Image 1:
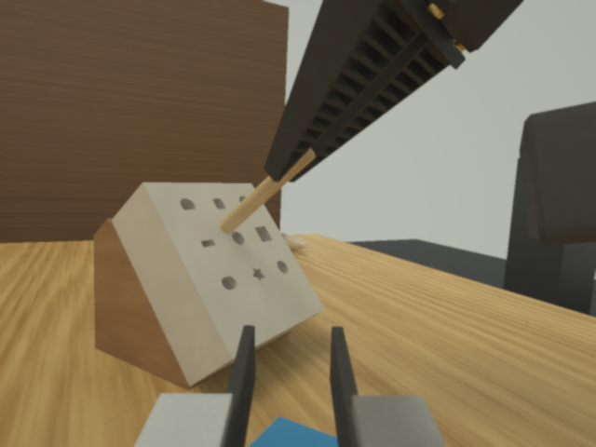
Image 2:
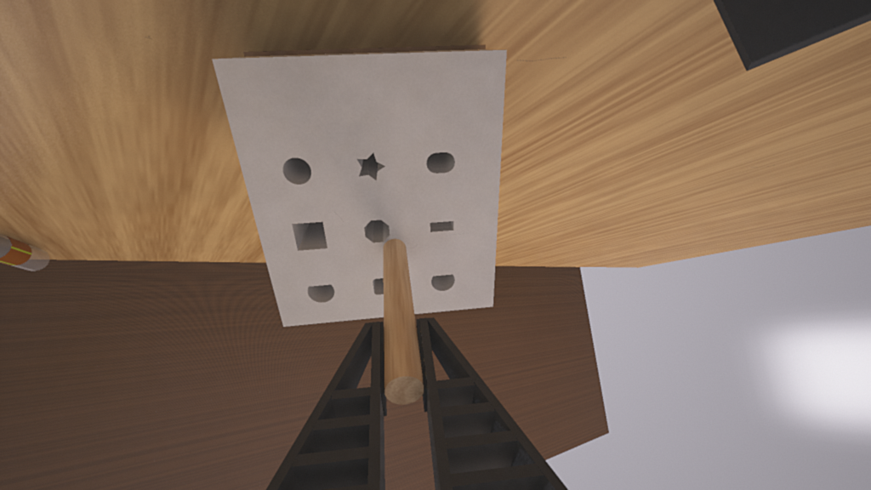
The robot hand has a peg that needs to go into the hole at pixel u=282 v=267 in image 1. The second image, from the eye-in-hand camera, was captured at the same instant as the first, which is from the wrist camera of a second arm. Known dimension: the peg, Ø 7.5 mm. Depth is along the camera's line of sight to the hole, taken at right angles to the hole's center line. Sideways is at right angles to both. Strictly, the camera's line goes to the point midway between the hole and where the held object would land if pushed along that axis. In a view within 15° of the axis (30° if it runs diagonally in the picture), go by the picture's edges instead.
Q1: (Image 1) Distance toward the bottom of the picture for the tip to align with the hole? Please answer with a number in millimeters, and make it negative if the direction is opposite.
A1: 33.6

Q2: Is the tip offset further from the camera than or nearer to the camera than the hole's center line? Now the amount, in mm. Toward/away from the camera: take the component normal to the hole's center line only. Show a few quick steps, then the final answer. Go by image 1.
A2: Image 1: tip at (225, 227), hole at (282, 267)
Image 2: tip at (394, 249), hole at (297, 171)
Let g be the gap along the axis, d the offset away from image 1's camera, and s the offset downward in image 1
s ≈ -33.6 mm
In image 1 it looks -10.8 mm out along the axis: 0.83 g + 0.56 d + 0.05 s = -10.8
In image 2 it looks 3.4 mm out along the axis: 0.34 g + 0.8 d - 0.49 s = 3.4
Solving: g = 0.0 mm, d = -16.3 mm
=> 16.3 mm nearer
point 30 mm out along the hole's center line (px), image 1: (323, 236)
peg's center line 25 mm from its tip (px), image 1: (258, 197)
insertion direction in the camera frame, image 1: [-0.68, 0.55, 0.48]
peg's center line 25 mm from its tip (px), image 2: (397, 292)
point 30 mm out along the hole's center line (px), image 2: (269, 210)
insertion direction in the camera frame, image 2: [-0.12, -0.46, 0.88]
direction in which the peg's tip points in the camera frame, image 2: [-0.13, -0.46, 0.88]
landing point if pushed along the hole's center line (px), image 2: (394, 248)
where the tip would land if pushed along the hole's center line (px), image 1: (225, 227)

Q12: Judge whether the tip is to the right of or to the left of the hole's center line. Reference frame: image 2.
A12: right
